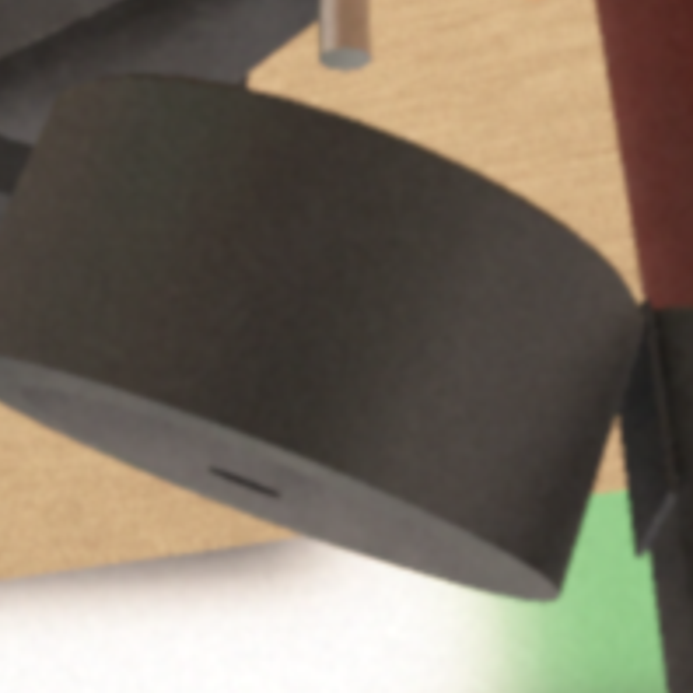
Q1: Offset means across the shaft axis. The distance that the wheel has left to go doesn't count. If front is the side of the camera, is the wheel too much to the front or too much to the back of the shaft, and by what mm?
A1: Too much to the back, 2.7 mm.
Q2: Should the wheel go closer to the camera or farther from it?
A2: Closer
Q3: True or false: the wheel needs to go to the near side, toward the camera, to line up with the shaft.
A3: True
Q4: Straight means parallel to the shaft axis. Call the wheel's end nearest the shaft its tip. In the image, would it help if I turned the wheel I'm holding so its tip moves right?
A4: No
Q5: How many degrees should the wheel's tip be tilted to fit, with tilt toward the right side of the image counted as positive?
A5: -20°
